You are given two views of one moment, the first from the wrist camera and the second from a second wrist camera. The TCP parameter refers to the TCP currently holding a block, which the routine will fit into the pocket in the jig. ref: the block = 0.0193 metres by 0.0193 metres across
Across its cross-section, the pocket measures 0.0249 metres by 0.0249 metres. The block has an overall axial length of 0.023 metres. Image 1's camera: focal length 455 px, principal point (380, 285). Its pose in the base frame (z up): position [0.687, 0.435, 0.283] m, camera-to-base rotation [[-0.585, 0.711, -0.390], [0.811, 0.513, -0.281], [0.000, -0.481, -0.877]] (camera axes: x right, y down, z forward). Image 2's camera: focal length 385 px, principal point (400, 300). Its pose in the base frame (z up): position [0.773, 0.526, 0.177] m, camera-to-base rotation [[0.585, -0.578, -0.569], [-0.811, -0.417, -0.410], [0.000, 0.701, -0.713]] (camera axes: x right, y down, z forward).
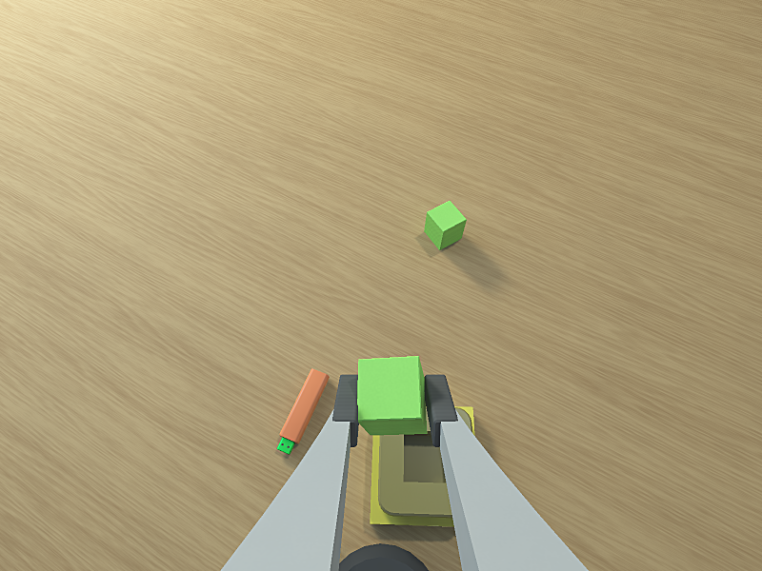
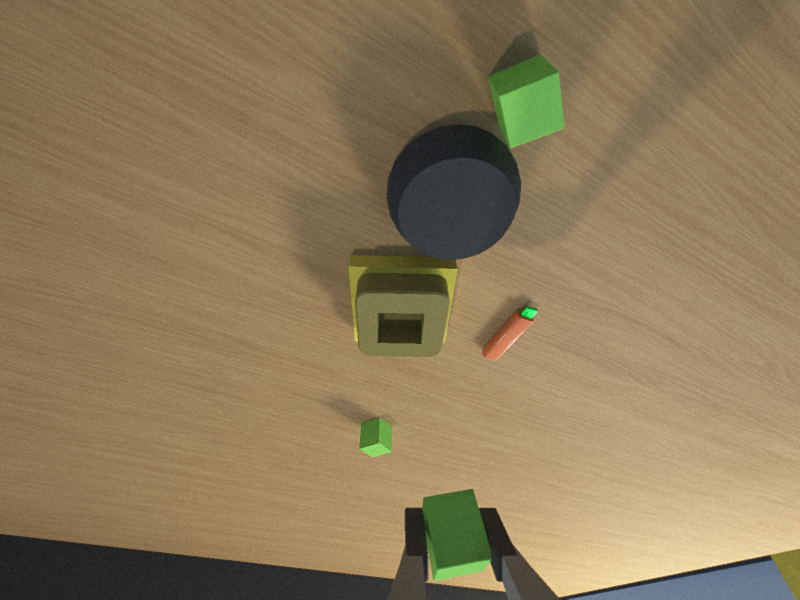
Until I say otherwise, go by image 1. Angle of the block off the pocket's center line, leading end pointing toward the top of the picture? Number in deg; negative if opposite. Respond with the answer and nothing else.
0
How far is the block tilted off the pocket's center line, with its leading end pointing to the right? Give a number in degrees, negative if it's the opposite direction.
9
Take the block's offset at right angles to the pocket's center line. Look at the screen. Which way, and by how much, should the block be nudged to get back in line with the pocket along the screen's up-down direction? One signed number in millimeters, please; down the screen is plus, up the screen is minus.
+4 mm
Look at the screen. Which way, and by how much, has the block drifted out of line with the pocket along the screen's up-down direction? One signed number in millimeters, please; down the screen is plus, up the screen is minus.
-4 mm
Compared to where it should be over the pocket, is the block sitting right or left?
left
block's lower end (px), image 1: (398, 406)
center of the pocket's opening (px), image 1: (428, 456)
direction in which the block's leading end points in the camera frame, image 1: [0.16, 0.48, 0.86]
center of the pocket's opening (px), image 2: (400, 329)
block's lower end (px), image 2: (446, 501)
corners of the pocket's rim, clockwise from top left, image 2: (377, 312), (424, 313), (421, 343), (377, 343)
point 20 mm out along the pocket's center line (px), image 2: (400, 358)
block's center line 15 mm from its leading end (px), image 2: (456, 544)
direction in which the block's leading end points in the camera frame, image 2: [-0.16, -0.70, 0.70]
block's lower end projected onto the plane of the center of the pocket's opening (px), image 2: (432, 333)
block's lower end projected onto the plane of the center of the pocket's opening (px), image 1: (392, 447)
